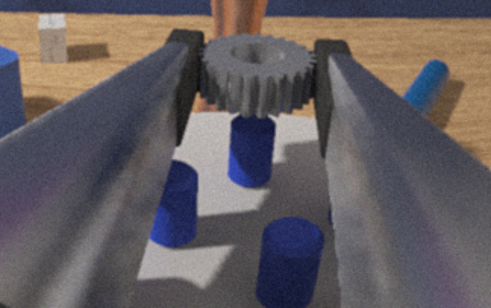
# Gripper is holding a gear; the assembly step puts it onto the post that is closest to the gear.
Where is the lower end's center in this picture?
[254, 90]

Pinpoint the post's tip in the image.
[253, 119]

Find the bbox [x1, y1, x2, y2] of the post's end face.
[235, 111, 272, 129]

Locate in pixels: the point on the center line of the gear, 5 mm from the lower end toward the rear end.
[256, 71]

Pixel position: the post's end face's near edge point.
[253, 129]

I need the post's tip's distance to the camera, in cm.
13.4 cm

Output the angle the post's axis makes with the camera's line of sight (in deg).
61 degrees

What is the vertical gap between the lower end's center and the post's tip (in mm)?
8.8 mm

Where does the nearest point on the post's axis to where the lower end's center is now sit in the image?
[256, 88]

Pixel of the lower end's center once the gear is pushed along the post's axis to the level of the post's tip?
[252, 121]

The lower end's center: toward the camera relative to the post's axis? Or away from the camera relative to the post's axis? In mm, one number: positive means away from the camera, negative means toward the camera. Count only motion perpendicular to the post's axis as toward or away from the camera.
-0.9

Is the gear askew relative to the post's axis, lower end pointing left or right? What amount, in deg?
0 degrees
